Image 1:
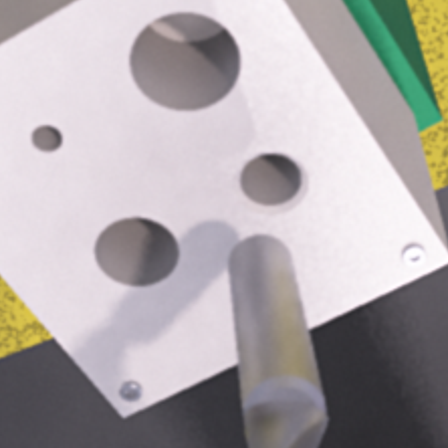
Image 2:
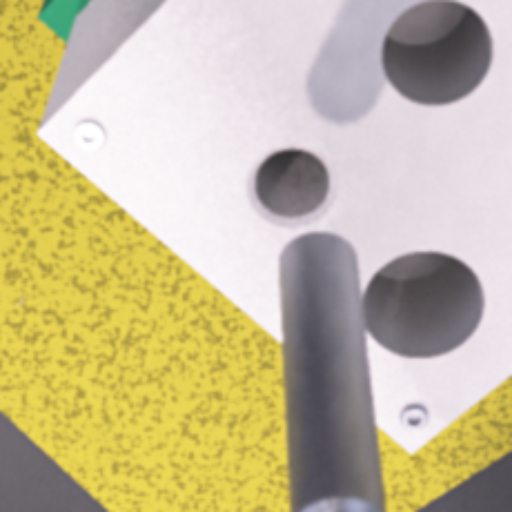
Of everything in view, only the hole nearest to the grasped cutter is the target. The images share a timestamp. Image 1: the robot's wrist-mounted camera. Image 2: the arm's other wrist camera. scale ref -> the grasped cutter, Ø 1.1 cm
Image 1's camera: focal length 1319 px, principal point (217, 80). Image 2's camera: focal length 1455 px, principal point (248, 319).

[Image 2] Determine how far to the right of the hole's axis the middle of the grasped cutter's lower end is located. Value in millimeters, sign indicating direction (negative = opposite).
3
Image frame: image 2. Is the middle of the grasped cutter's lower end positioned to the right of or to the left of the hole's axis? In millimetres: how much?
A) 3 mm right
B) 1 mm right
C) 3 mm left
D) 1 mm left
A
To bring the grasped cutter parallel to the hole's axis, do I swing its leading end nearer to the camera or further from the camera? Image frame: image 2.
Further
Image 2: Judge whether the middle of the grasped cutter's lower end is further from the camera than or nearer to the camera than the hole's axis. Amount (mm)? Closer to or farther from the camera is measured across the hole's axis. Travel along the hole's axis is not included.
0 mm
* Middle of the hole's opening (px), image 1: (271, 183)
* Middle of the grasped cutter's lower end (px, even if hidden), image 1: (259, 261)
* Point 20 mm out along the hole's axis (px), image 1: (275, 247)
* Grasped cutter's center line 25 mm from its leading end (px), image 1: (271, 330)
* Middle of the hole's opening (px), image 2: (292, 186)
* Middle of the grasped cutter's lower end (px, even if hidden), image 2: (317, 257)
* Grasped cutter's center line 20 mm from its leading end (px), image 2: (325, 357)
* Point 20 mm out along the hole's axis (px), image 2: (296, 246)
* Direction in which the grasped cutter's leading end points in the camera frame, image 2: [-0.02, -0.67, 0.75]
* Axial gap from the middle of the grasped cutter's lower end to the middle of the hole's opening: 24 mm
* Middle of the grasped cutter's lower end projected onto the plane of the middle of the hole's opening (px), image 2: (310, 184)
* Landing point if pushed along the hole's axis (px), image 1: (255, 182)
